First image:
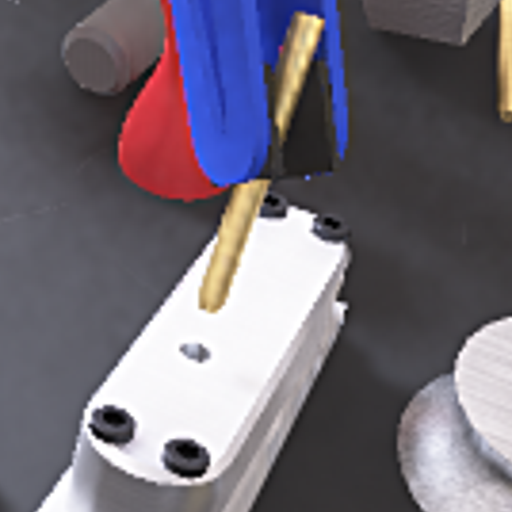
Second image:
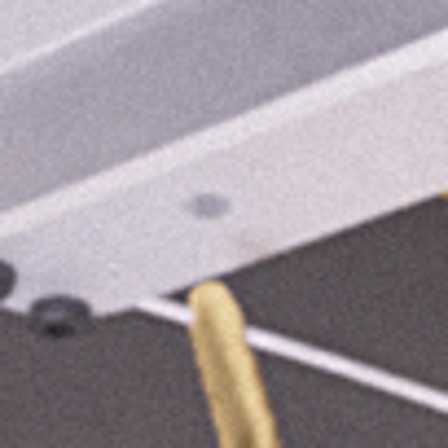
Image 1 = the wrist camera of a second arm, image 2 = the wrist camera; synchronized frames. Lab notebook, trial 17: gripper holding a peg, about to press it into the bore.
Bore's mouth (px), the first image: (196, 352)
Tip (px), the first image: (208, 310)
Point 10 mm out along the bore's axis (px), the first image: (211, 301)
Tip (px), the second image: (207, 295)
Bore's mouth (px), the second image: (207, 206)
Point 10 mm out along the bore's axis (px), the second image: (207, 315)
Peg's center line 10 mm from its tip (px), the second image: (236, 394)
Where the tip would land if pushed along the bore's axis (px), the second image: (207, 206)
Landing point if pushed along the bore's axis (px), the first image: (195, 351)
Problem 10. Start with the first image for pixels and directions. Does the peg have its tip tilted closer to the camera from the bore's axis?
Yes
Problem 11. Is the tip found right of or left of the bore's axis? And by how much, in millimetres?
0.0 mm
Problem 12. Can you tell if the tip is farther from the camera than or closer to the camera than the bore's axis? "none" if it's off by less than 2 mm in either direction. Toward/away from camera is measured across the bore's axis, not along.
none
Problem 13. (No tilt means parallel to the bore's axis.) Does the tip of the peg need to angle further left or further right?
Further right
